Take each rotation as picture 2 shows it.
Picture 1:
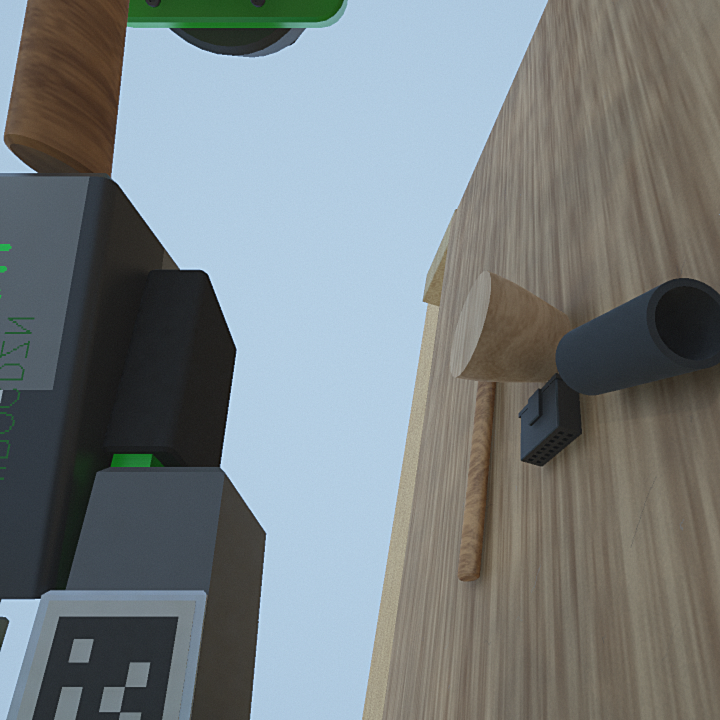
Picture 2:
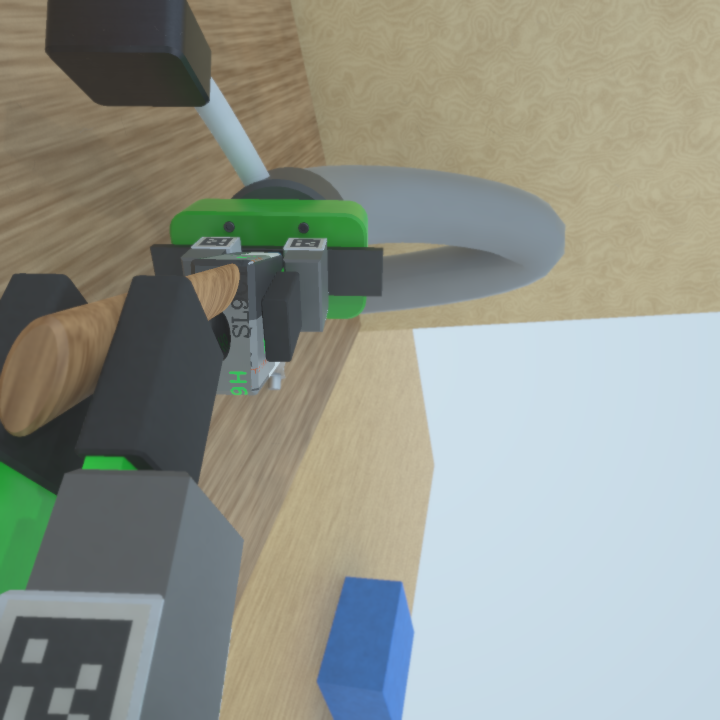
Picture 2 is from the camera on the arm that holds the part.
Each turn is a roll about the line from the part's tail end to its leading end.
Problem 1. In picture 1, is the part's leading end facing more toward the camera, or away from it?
toward
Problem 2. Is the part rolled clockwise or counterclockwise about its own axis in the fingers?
clockwise
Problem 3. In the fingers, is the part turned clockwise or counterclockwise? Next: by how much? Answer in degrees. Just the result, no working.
25° clockwise
